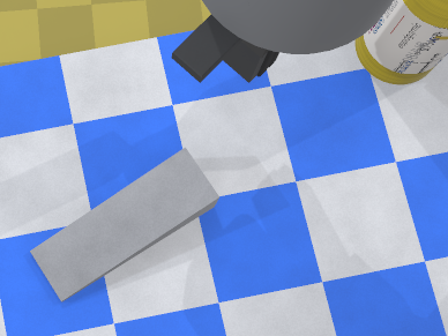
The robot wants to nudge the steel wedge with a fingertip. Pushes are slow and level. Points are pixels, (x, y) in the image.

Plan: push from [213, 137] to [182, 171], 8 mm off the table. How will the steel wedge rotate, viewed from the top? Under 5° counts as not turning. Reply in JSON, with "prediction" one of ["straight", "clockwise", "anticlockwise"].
{"prediction": "straight"}
